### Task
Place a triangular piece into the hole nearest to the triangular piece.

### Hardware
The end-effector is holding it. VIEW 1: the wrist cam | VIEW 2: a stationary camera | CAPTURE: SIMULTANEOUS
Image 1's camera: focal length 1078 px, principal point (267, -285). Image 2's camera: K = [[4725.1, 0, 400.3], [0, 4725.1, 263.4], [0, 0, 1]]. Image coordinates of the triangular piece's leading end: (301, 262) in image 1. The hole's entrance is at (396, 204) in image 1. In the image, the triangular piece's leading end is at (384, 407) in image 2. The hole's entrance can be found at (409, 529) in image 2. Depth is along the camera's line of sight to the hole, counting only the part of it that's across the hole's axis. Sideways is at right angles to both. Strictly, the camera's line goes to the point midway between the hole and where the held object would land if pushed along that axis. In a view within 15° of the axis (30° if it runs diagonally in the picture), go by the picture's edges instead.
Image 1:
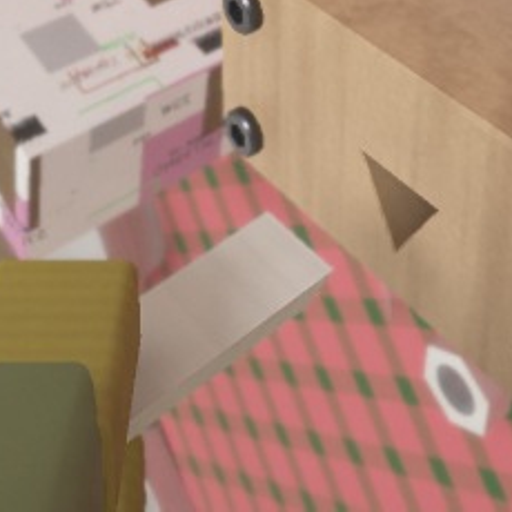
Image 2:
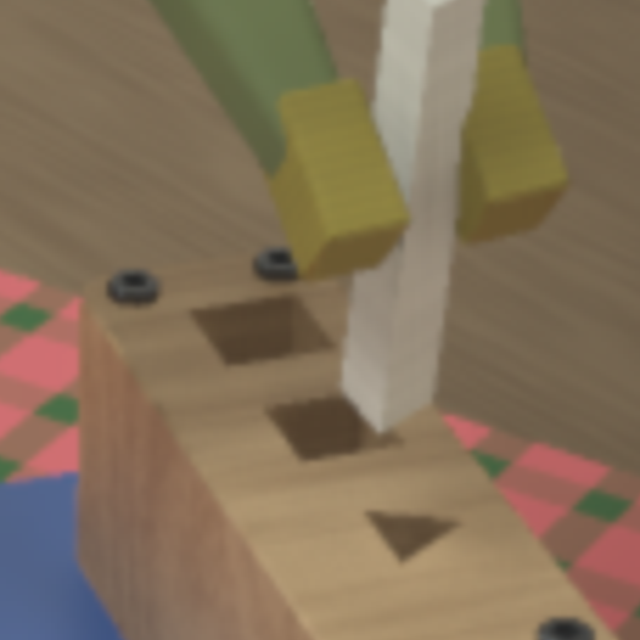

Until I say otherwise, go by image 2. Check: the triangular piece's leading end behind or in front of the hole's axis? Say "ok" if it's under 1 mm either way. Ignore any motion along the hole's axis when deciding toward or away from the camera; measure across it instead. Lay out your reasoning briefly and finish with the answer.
Image 2: leading end at (384, 407), hole at (409, 529)
Image 1: leading end at (301, 262), hole at (396, 204)
Let g be the gap along the axis, d the offset away from image 2's camera, and s the offset to the right in image 2
s ≈ -3.1 mm
In image 2 it looks 11.8 mm out along the axis: 0.85 g + 0.53 d = 11.8
In image 1 it looks -0.4 mm across the axis (down is positive): 0.98 d + 0.21 s = -0.4
Solving: g = 13.7 mm, d = 0.3 mm
=> ok
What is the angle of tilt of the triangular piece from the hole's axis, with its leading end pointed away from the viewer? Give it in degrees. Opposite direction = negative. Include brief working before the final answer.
Leading end at (384, 407)
30 mm back along its center line: (418, 135)
If it were straight, that would be at (398, 135)
The difference has a component of 2.0 px away from the viewer
At about 4.86 px/mm, that's 2.0 / 4.86 = 0.4 mm
Its rear end leans asin(0.4 / 30) = 1° that way, so its leading end points toward the viewer
=> -1
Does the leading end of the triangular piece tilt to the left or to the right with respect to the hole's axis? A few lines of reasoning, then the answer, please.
Leading end at (384, 407)
30 mm back along its center line: (418, 135)
If it were straight, that would be at (398, 135)
The difference has a component of 19.6 px to the right
At about 10.54 px/mm, that's 19.6 / 10.54 = 1.9 mm
Its rear end leans asin(1.9 / 30) = 4° that way, so its leading end points to the left
=> Left
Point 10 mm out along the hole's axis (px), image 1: (321, 255)
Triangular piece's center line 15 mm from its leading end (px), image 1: (162, 362)
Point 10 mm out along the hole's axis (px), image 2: (414, 443)
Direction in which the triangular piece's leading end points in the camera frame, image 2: [-0.11, 0.87, 0.47]
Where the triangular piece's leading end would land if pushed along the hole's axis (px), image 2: (378, 526)
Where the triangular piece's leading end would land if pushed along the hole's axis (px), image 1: (408, 190)
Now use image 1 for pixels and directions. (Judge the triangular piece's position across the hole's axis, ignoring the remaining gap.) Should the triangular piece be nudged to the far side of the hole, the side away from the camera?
Yes
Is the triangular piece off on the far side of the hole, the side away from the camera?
No
